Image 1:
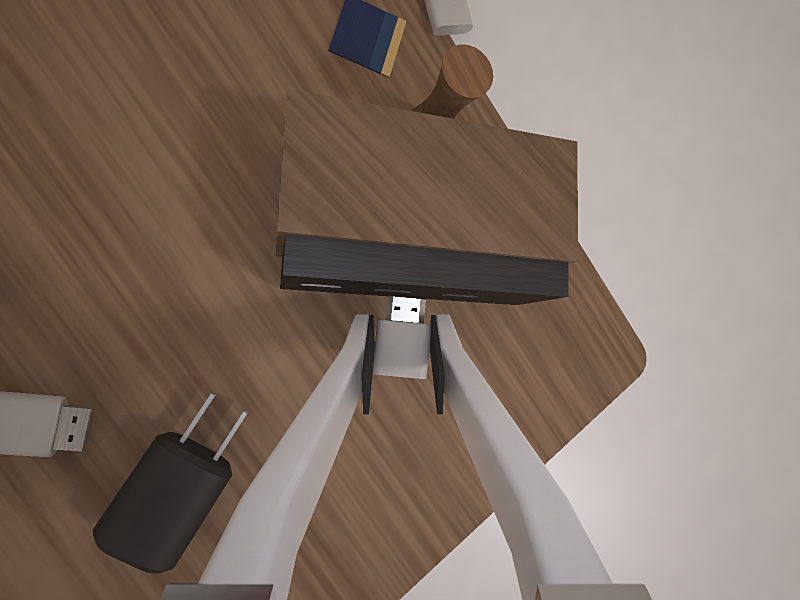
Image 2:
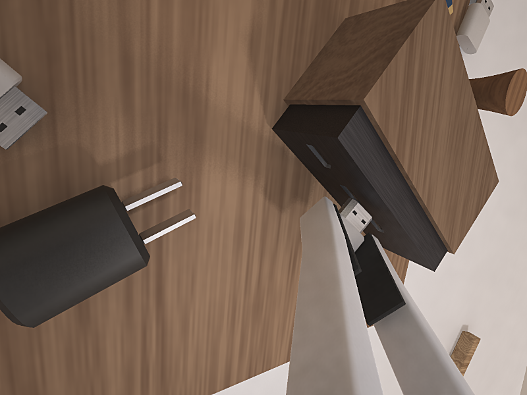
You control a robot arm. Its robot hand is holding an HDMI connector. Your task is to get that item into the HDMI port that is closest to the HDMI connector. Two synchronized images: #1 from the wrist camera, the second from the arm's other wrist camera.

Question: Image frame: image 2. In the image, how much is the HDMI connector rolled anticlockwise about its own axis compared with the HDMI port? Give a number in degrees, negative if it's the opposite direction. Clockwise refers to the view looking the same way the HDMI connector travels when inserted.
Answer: +16
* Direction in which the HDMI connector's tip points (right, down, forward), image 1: [0.10, -0.99, 0.04]
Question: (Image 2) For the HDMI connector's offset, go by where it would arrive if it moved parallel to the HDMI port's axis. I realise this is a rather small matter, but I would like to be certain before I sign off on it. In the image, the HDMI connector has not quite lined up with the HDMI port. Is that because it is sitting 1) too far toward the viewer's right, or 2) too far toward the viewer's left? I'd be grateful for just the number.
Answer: 1
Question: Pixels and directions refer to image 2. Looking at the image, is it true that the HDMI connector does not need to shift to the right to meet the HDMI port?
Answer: Yes
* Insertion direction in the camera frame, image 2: [0.59, -0.80, 0.13]
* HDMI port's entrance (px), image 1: (394,290)
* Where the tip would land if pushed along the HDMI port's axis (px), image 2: (366,203)
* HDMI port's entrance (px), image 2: (351,195)
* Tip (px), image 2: (362,208)
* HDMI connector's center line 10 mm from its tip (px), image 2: (347,226)
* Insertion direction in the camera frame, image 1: [0.04, -0.99, 0.11]
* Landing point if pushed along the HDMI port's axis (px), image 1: (407,289)
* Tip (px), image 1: (406,297)
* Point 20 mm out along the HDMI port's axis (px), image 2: (325,232)
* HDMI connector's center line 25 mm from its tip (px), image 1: (400,366)
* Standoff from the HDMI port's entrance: 2.9 mm
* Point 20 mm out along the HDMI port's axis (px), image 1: (392,344)
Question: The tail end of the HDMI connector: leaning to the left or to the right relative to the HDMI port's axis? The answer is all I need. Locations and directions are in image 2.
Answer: Left
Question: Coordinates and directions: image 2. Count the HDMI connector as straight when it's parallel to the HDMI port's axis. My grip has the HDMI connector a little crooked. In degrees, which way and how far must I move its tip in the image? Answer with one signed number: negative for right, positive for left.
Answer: 5°
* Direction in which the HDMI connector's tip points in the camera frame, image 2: [0.65, -0.75, 0.08]
